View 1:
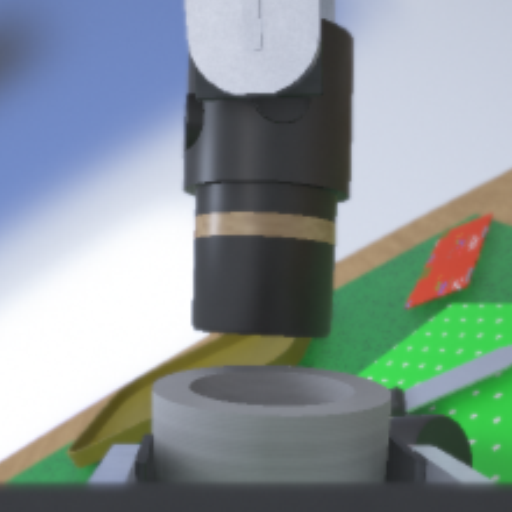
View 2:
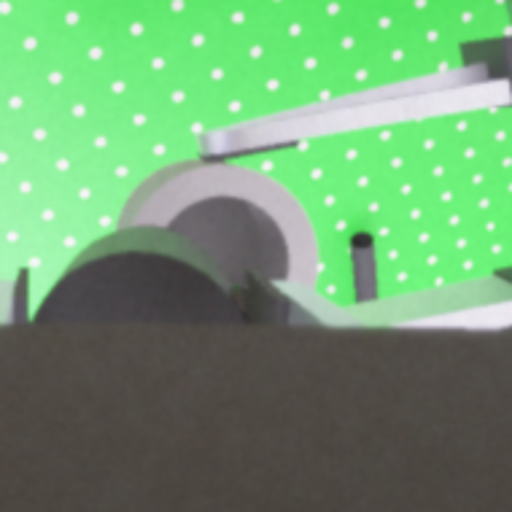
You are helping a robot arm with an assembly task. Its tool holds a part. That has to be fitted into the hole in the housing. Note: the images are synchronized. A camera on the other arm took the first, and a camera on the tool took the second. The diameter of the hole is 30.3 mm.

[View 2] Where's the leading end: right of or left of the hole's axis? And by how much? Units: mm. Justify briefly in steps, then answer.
Leading end at (147, 291), hole at (222, 264)
Gap along the axis ≈ 7.1 mm
Pushed straight in, it lands at (144, 285)
Its miss has a component of 78.4 px left
Scale that way ≈ 4.54 px/mm
Offset = 78.4 / 4.54 = 17.3 mm
Answer: left, 17.3 mm
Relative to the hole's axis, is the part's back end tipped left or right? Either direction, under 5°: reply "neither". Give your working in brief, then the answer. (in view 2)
Leading end at (147, 291)
30 mm back along its center line: (143, 320)
If it were straight, that would be at (163, 322)
The difference has a component of 20.5 px left
At about 5.57 px/mm, that's 20.5 / 5.57 = 3.7 mm
Its back end leans asin(3.7 / 30) = 7° that way, so its leading end points right
Answer: left
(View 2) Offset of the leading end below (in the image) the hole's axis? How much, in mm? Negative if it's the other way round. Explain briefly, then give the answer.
Leading end at (147, 291), hole at (222, 264)
Gap along the axis ≈ 7.1 mm
Pushed straight in, it lands at (144, 285)
Its miss has a component of 21.1 px down in the image
Scale that way ≈ 4.53 px/mm
Offset = 21.1 / 4.53 = 4.7 mm
Answer: 4.7
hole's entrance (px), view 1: (271, 386)
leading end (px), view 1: (260, 334)
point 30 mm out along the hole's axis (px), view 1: (275, 221)
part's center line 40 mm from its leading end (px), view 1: (268, 139)
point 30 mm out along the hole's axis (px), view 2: (251, 289)
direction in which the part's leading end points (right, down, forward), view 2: [0.11, -0.22, 0.97]
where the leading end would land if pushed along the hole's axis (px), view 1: (259, 368)
